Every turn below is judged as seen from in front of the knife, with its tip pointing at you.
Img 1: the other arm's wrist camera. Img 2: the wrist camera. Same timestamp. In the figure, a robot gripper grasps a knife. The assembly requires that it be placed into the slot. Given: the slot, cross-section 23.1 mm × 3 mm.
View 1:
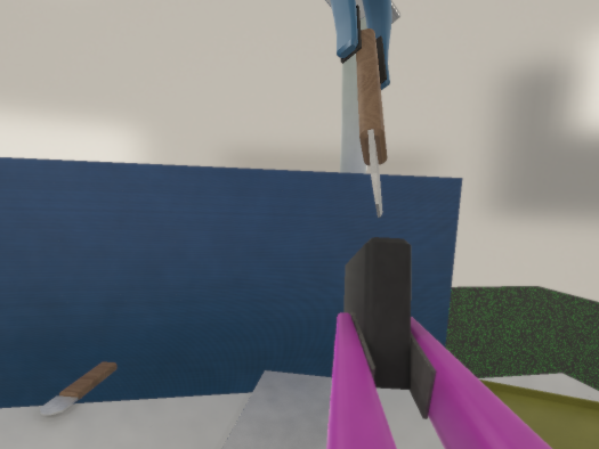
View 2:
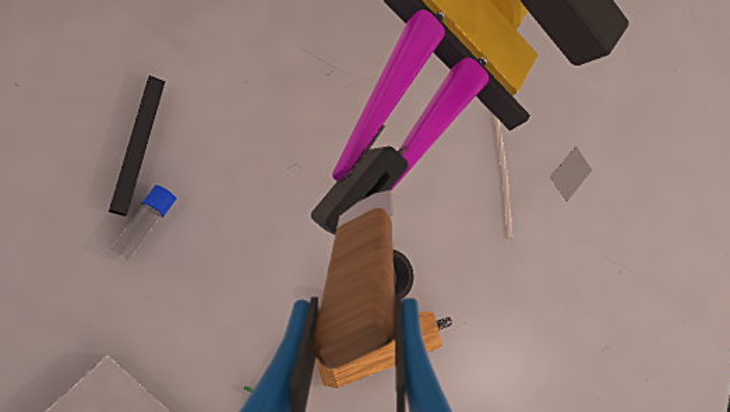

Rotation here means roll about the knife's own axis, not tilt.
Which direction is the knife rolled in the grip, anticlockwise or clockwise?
Clockwise
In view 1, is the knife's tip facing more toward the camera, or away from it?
Toward
